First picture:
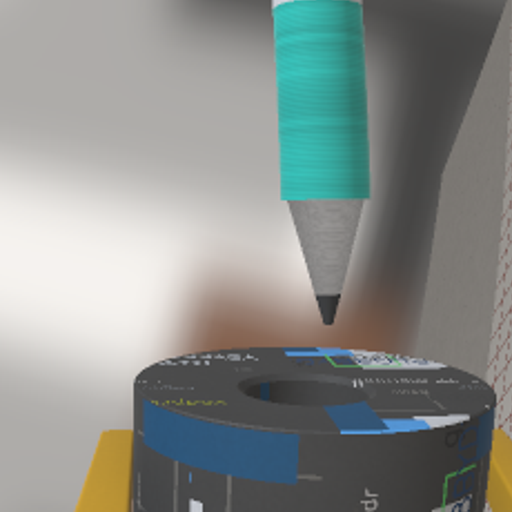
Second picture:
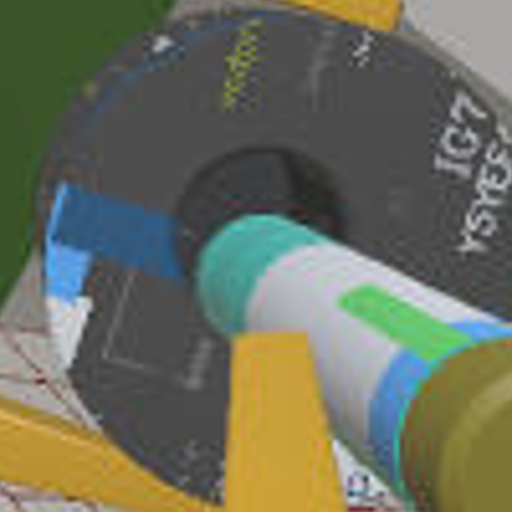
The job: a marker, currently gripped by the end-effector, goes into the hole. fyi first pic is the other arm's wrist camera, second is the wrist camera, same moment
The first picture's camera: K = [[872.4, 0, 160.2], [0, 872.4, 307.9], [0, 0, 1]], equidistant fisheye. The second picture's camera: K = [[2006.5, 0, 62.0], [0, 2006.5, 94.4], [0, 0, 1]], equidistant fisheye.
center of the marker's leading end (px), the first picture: [328, 324]
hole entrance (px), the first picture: [306, 388]
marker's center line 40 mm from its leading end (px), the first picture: [320, 53]
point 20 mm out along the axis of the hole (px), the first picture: [311, 259]
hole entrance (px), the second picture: [263, 240]
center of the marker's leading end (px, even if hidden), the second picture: [232, 259]
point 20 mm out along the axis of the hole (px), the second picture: [289, 266]
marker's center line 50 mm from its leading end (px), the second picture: [328, 325]
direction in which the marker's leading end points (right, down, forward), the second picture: [-0.08, -0.03, 1.00]
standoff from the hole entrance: 10.8 mm
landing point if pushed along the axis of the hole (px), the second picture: [220, 245]
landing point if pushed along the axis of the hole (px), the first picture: [325, 395]
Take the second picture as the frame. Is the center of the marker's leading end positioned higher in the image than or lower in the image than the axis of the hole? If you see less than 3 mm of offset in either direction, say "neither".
neither
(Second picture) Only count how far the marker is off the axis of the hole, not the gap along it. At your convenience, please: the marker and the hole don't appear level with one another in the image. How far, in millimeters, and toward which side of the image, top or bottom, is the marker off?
Toward the bottom, 0.6 mm
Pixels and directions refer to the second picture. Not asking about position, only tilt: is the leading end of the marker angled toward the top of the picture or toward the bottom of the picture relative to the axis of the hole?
down
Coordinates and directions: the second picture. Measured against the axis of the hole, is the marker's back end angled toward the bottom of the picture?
no
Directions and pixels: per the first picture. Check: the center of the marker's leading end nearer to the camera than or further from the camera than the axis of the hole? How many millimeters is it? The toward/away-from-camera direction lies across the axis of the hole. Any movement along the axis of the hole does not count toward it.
nearer, 4.0 mm
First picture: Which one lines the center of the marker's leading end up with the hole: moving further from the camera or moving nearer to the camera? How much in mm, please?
further, 4.0 mm
